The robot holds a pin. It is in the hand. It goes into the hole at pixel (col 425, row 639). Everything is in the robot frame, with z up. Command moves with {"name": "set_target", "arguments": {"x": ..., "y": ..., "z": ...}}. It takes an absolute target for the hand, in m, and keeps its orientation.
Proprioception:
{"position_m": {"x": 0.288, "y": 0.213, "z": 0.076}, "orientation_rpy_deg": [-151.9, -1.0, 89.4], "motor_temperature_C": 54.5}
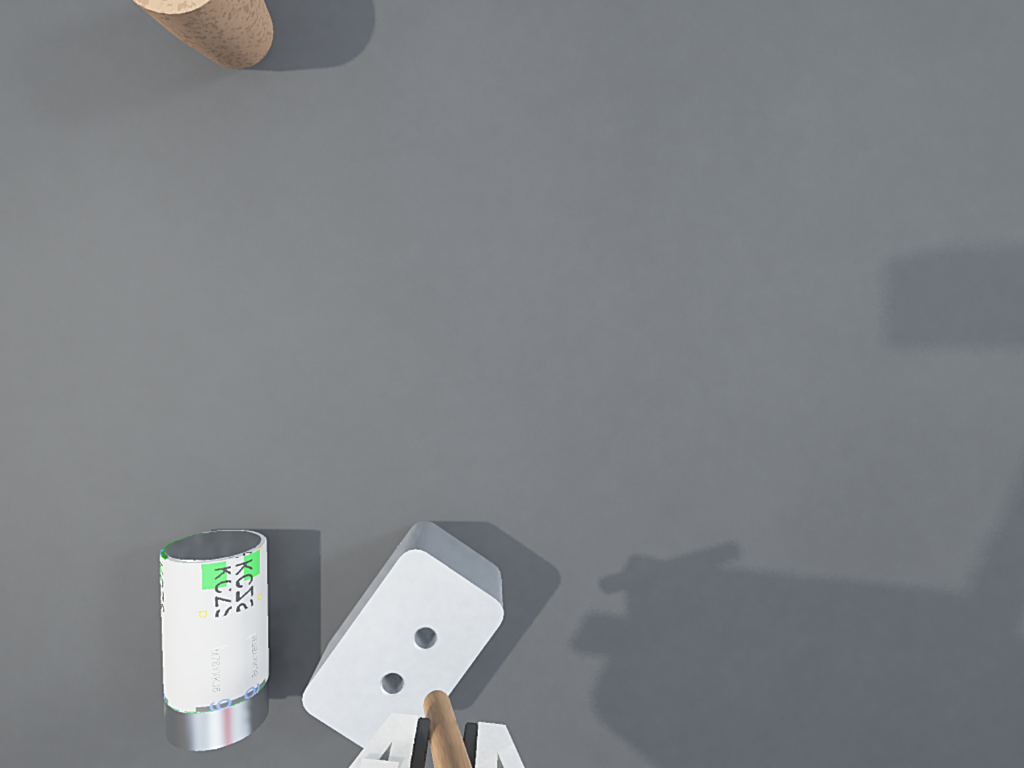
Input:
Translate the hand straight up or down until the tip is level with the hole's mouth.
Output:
{"name": "set_target", "arguments": {"x": 0.288, "y": 0.213, "z": 0.040}}
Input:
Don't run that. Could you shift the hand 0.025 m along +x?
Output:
{"name": "set_target", "arguments": {"x": 0.313, "y": 0.213, "z": 0.076}}
